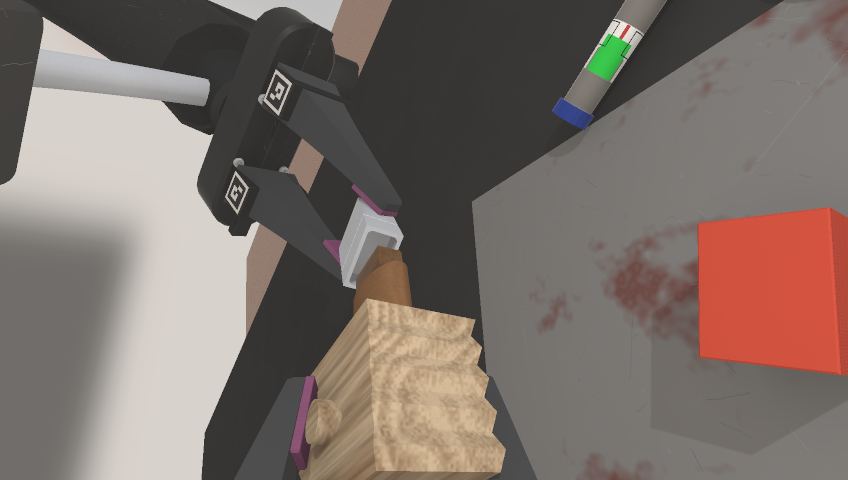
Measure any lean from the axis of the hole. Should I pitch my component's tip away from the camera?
Yes.

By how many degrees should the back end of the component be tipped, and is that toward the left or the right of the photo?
10°, toward the right.

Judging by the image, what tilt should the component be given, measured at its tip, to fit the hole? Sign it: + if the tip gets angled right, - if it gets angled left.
-10°

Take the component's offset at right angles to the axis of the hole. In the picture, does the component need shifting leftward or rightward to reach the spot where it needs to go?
It needs shifting leftward.

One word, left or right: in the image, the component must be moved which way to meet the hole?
left

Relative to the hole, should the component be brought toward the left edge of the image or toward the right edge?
It should be brought toward the left edge.

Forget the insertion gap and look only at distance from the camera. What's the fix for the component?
Move it away from the camera.

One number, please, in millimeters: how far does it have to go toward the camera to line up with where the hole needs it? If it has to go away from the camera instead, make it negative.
-3 mm

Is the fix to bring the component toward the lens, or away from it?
Away from the lens, 3 mm.

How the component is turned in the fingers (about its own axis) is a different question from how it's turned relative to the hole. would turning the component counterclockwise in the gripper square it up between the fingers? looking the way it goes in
yes

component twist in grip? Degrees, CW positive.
+28°

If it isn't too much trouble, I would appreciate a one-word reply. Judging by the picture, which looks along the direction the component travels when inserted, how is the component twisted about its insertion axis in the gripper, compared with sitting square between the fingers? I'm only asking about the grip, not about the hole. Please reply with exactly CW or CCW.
CW
